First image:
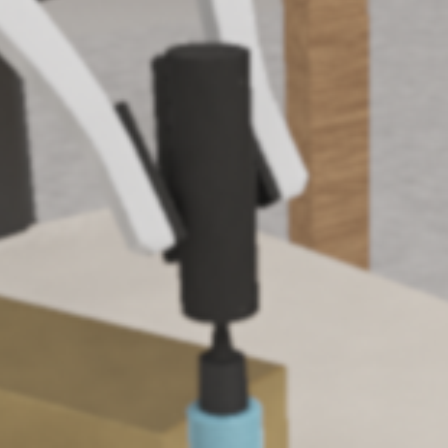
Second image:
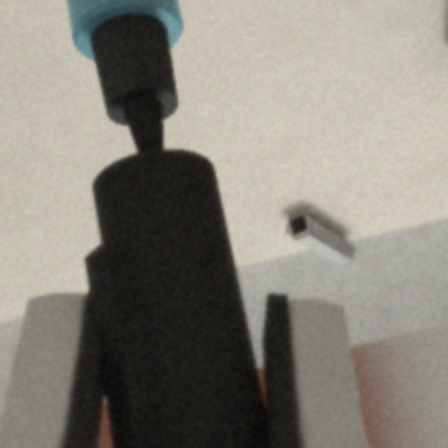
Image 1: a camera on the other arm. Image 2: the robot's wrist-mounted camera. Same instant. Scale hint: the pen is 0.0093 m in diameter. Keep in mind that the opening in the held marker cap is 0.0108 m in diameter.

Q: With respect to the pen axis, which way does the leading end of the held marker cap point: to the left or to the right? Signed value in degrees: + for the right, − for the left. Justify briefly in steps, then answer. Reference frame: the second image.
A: Leading end at x=154, y=177
30 mm back along its center line: x=202, y=441
If it were straight, that would be at x=203, y=441
The difference has a component of 0.9 px to the left
At about 9.96 px/mm, that's 0.9 / 9.96 = 0.1 mm
Its rear end leans asin(0.1 / 30) = 0° that way
Answer: 0
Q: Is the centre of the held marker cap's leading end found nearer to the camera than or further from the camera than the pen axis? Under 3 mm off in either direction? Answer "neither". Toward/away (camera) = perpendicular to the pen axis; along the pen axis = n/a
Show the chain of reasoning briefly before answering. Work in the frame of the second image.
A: The second image: leading end at x=154, y=177, pen at x=152, y=157
The first image: leading end at x=220, y=311, pen at x=220, y=321
Let g be the gap along the axis, d the offset away from the second image's camera, and s the offset to the right in the second image
s ≈ -0.2 mm
In the second image it looks 2.3 mm out along the axis: 0.89 g + 0.46 d = 2.3
In the first image it looks 1.9 mm out along the axis: 0.93 g - 0.31 d + 0.18 s = 1.9
Solving: g = 2.3 mm, d = 0.6 mm
Answer: neither
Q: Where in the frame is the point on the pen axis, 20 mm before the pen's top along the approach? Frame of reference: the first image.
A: x=216, y=213
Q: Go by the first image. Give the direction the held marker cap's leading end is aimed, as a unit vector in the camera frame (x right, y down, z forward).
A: [-0.03, 0.92, 0.38]
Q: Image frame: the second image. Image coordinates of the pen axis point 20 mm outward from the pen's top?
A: x=184, y=324
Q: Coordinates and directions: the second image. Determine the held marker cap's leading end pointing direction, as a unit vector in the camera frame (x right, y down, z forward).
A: [-0.21, -0.92, 0.34]
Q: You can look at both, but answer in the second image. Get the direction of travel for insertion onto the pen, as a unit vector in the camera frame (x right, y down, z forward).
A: [-0.21, -0.92, 0.34]
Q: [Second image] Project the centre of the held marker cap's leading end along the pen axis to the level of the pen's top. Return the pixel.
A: x=150, y=160
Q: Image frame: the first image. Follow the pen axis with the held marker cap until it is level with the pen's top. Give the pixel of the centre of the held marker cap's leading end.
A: x=221, y=323
